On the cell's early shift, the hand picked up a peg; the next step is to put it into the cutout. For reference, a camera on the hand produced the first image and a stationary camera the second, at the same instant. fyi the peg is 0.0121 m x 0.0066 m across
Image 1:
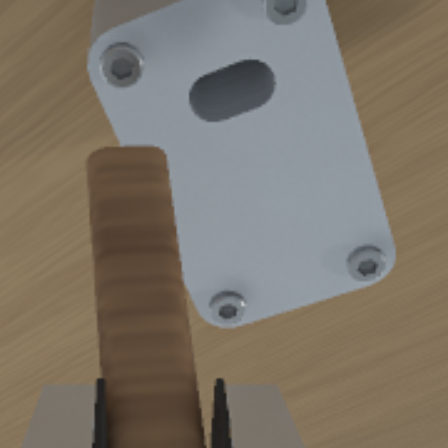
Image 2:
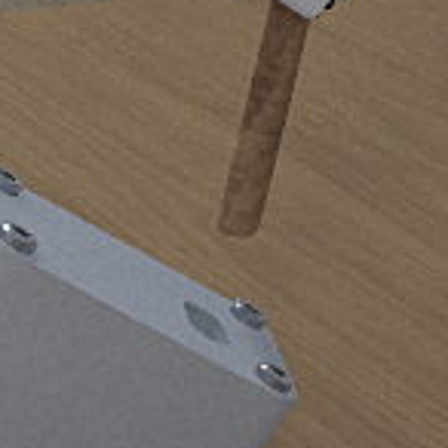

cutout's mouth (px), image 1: (231, 91)
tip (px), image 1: (126, 160)
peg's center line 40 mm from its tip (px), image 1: (150, 398)
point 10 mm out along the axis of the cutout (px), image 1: (237, 119)
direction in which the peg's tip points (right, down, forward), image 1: [-0.08, -0.84, 0.54]
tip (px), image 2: (237, 228)
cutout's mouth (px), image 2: (206, 323)
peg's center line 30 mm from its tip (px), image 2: (278, 62)
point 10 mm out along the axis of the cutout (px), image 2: (239, 275)
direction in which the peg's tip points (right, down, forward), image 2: [-0.24, 0.96, 0.17]
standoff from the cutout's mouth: 13 mm
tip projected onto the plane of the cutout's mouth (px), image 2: (197, 287)
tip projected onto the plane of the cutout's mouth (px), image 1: (127, 122)
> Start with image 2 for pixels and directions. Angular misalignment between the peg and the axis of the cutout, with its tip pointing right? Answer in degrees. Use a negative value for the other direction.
19
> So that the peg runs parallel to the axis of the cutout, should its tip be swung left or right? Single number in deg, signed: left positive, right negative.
19
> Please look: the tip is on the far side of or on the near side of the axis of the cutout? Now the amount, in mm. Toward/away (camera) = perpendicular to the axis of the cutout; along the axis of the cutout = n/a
far side, 16 mm
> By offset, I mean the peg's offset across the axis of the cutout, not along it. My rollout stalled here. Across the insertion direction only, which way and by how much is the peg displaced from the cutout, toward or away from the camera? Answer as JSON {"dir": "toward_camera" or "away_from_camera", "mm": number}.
{"dir": "away_from_camera", "mm": 16}
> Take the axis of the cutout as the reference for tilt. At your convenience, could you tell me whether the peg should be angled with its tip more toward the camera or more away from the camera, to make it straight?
Toward
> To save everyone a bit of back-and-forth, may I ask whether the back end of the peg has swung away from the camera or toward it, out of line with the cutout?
Toward
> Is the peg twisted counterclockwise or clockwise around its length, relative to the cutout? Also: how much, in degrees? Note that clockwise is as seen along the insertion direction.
clockwise, 22°
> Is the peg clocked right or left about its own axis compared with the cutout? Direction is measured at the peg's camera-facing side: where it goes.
left
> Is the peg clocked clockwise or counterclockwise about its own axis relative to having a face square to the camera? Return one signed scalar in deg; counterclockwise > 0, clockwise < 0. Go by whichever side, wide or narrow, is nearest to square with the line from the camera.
-8
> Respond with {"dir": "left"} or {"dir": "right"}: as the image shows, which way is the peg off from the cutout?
{"dir": "left"}
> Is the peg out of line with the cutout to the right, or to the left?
left
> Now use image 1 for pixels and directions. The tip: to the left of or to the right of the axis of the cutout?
left
